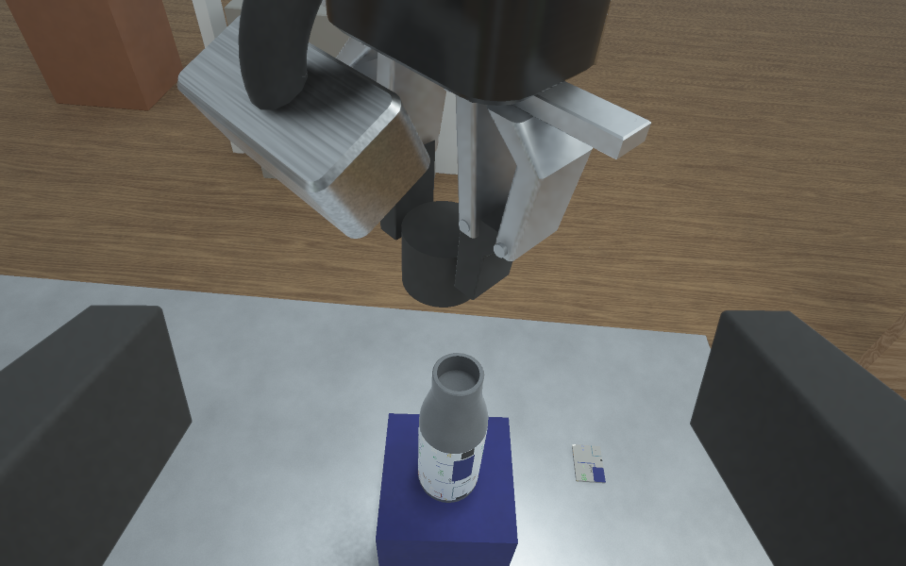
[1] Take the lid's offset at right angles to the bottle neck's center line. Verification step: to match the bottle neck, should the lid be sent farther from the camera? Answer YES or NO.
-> YES
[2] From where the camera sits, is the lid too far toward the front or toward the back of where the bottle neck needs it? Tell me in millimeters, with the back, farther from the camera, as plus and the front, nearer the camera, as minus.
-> -13 mm
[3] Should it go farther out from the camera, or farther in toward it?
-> Farther out from the camera, 13 mm.
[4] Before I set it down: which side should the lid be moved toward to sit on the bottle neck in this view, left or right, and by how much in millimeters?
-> Right, 11 millimeters
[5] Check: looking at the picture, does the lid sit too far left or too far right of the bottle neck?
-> Too far left
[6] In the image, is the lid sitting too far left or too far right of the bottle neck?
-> Left
